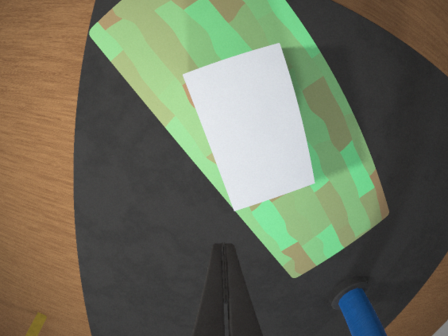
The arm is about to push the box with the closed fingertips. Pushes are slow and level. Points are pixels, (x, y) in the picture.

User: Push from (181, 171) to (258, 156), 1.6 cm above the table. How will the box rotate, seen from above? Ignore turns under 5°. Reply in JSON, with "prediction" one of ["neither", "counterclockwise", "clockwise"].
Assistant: {"prediction": "counterclockwise"}
